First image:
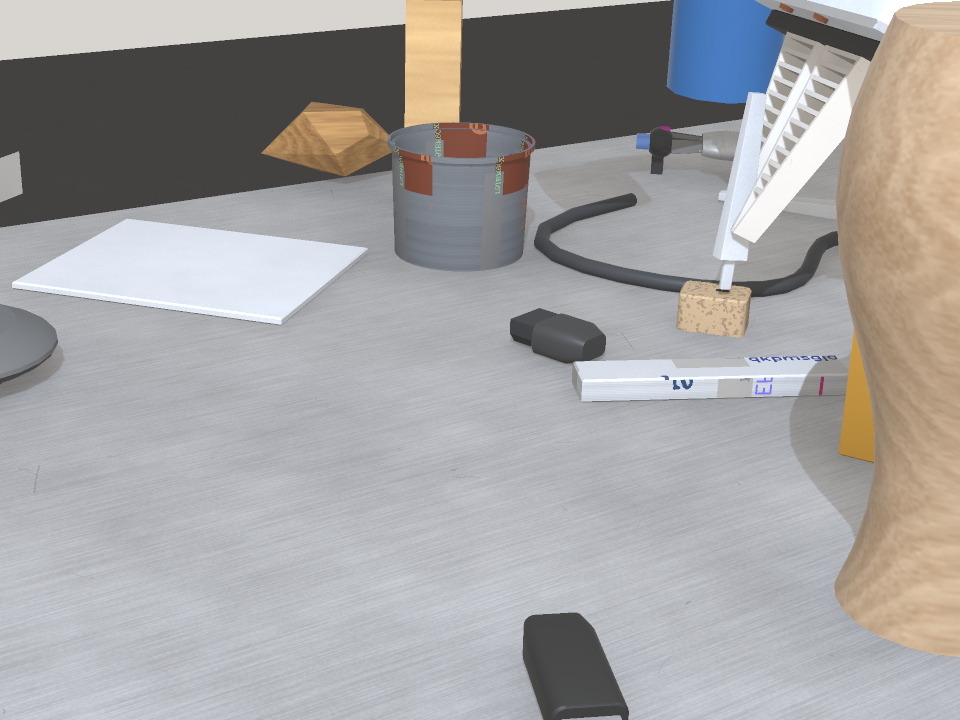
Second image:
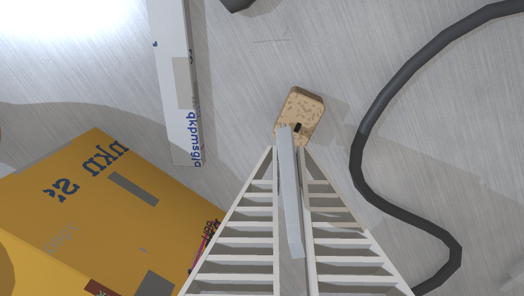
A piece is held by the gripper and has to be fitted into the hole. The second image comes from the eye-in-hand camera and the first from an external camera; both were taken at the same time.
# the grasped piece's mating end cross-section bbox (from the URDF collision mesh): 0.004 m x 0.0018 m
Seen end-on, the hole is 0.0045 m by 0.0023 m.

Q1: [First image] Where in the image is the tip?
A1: (724, 288)
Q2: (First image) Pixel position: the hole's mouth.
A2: (722, 290)
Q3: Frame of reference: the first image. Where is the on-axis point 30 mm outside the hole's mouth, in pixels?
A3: (730, 204)
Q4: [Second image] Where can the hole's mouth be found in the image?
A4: (297, 127)
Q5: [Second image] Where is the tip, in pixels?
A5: (284, 126)
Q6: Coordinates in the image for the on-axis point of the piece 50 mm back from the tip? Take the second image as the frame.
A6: (292, 206)
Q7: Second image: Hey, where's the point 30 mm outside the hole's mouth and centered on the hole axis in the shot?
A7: (298, 158)
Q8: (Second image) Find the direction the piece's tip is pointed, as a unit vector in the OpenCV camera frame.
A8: [0.02, -0.50, 0.87]
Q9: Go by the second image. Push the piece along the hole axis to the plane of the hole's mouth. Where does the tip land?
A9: (284, 124)
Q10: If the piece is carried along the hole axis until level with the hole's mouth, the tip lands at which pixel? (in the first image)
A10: (723, 296)
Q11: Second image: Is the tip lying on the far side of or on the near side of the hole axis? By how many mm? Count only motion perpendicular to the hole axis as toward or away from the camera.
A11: near side, 1.1 mm
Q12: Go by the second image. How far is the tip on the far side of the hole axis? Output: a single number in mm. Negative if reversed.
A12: -1.1
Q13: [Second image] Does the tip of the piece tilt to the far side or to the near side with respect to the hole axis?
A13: near side
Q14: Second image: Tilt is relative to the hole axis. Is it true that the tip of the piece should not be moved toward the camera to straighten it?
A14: Yes
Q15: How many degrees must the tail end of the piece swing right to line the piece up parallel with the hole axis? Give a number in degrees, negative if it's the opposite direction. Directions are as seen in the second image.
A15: -4
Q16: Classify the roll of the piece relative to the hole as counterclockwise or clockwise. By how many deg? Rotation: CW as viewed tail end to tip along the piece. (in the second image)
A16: counterclockwise, 35°
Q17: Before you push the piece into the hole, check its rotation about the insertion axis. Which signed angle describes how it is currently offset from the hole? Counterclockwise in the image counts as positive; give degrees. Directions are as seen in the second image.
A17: +35°
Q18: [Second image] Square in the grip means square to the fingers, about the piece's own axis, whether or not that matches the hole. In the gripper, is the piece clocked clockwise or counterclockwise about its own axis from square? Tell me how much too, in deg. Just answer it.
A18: counterclockwise, 13°
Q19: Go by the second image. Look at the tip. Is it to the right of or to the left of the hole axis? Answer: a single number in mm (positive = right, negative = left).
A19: -5.6
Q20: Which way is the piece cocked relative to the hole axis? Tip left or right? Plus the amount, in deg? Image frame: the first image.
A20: left, 4°
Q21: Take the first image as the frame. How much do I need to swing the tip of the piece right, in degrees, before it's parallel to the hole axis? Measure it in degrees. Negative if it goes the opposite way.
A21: 4
